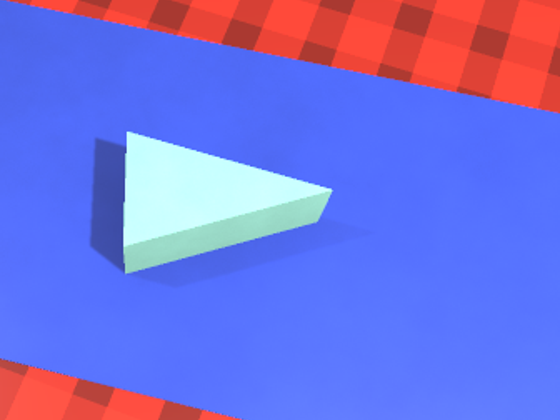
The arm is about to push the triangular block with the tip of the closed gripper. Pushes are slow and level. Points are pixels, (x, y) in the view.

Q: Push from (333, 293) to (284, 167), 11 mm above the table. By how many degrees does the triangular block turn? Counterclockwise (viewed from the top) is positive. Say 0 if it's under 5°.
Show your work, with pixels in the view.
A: In the view, it goes mostly up.
The center of mass is at (192, 204). Projected to the push's height, it's at (191, 209).
The push's line passes right of the center of mass.
Pushing up, right of the center of mass, turns it counterclockwise.
Answer: 35
